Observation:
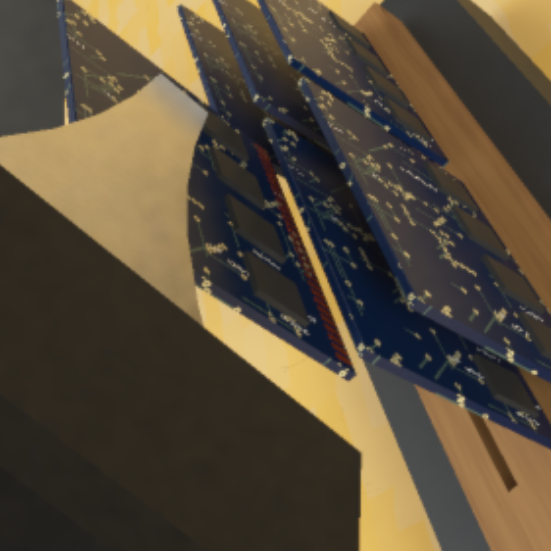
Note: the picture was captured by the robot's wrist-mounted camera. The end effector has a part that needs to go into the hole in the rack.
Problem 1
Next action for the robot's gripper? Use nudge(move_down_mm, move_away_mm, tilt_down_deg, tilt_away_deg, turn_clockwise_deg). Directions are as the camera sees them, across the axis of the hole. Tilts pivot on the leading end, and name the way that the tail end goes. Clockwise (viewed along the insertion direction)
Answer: nudge(4.5, -2.7, 6, 2, 0)
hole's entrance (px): (443, 353)
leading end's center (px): (302, 249)
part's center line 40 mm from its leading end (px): (120, 120)
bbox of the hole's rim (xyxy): [388, 248, 516, 489]
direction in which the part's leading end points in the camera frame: [0.67, 0.52, 0.53]
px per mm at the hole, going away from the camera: 3.9
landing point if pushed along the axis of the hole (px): (445, 326)
